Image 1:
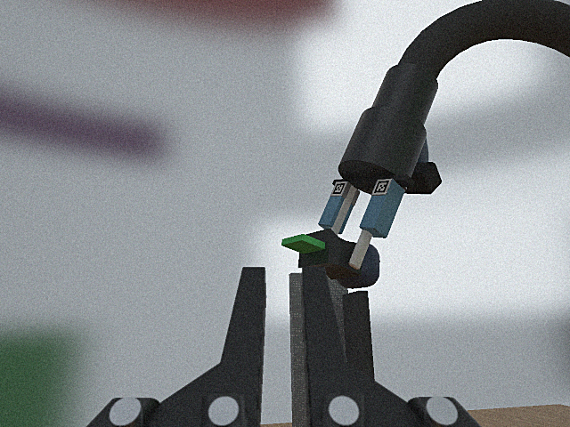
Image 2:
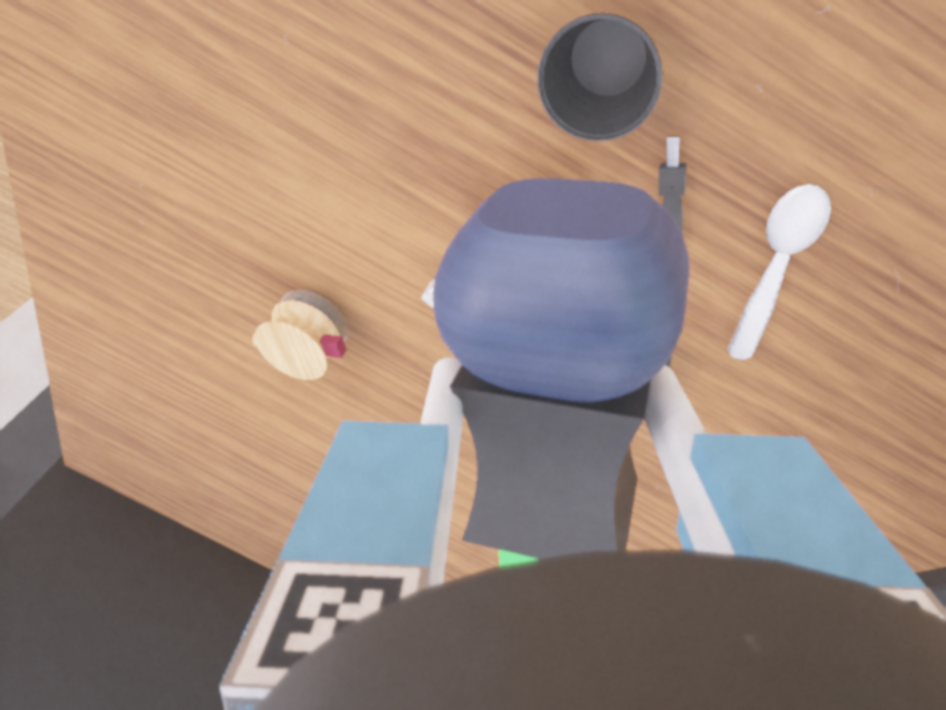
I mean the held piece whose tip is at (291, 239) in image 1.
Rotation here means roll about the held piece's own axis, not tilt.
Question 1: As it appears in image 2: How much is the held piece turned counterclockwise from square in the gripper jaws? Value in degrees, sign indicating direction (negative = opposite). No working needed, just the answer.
-16

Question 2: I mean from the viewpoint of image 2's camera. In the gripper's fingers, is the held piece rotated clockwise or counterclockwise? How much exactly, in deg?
16° clockwise

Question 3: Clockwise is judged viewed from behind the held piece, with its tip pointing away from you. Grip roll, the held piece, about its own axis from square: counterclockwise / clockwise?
clockwise

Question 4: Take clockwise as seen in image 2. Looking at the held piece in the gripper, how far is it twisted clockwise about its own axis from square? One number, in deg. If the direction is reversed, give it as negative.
16
